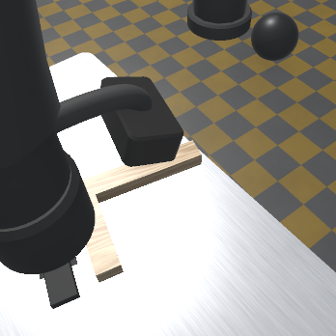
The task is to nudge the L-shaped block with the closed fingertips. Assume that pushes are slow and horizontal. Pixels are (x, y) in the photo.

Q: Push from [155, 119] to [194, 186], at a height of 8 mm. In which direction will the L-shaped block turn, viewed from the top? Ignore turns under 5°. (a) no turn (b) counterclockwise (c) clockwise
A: c
